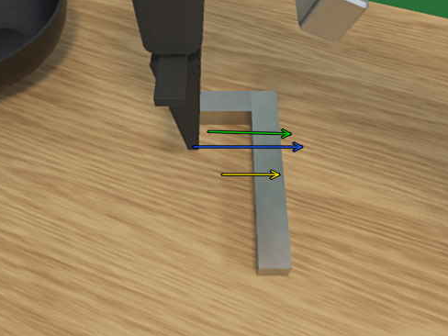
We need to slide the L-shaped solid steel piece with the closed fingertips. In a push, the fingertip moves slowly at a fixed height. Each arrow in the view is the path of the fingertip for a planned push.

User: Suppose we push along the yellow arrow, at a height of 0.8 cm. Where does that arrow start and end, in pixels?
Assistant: From [222, 174] to [278, 174]

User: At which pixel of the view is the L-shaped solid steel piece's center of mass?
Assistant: [255, 156]

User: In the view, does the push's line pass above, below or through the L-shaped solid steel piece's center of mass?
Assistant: Below it

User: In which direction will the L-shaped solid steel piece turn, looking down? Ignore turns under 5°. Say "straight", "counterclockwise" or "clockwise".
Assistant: counterclockwise
